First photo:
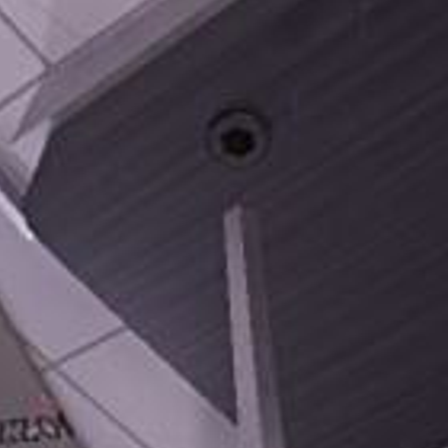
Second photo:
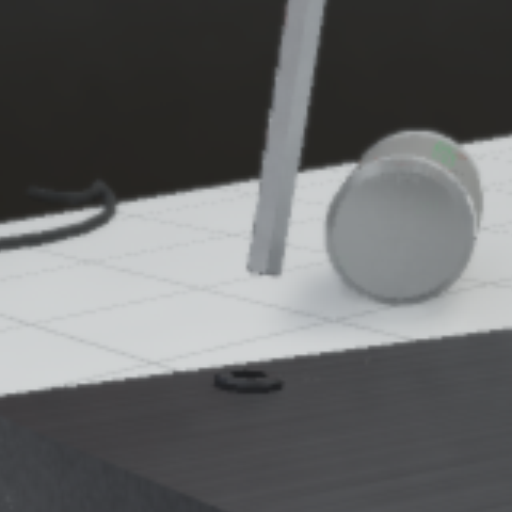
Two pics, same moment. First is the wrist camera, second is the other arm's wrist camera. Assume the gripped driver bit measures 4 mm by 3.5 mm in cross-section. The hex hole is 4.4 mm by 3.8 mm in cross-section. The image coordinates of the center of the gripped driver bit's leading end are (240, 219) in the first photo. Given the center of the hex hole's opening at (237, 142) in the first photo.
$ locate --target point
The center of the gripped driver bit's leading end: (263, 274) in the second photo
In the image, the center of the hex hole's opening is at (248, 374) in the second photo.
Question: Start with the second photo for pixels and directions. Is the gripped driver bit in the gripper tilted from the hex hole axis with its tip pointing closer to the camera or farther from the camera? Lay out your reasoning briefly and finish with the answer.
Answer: If it were straight, the gripped driver bit would be seen about 81° from end-on
It's seen about 86° from end-on
Its rear end leans 86 - 81 = 5° farther from the camera, so its tip points closer to the camera
Answer: Closer
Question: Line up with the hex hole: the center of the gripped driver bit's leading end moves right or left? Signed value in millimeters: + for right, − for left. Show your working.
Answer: Tip at (263, 274), hex hole at (248, 374)
Gap along the axis ≈ 11.5 mm
Pushed straight in, it lands at (259, 380)
Its miss has a component of 10.8 px right
Scale that way ≈ 9.32 px/mm
Offset = 10.8 / 9.32 = 1.2 mm
Answer: -1.2
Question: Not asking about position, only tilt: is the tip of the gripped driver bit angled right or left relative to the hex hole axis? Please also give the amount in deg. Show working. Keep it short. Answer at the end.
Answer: Tip at (263, 274)
20 mm back along its center line: (293, 81)
If it were straight, that would be at (271, 79)
The difference has a component of 22.5 px right
At about 9.81 px/mm, that's 22.5 / 9.81 = 2.3 mm
Its rear end leans asin(2.3 / 20) = 7° that way, so its tip points left
Answer: Left, 7 degrees
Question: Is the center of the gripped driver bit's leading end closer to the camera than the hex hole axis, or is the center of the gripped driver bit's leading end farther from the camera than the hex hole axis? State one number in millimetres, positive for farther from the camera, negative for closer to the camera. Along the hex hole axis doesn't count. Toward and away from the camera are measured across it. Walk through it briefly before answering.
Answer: The second photo: tip at (263, 274), hex hole at (248, 374)
The first photo: tip at (240, 219), hex hole at (237, 142)
Let g be the gap along the axis, d the offset away from the second photo's camera, and s the offset to the right in the second photo
s ≈ 1.2 mm
In the second photo it looks 10.6 mm out along the axis: 0.98 g + 0.21 d = 10.6
In the first photo it looks 8.3 mm out along the axis: 0.53 g - 0.84 d - 0.1 s = 8.3
Solving: g = 11.4 mm, d = -2.8 mm
Answer: -2.8
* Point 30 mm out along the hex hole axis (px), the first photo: (215, 306)
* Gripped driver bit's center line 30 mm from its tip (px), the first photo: (256, 390)
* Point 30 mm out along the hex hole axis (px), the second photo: (259, 93)
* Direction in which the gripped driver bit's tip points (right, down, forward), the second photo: [-0.14, 0.98, 0.17]
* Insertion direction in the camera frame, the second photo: [-0.01, 0.97, 0.25]
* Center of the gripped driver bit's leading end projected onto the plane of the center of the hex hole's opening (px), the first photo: (247, 163)
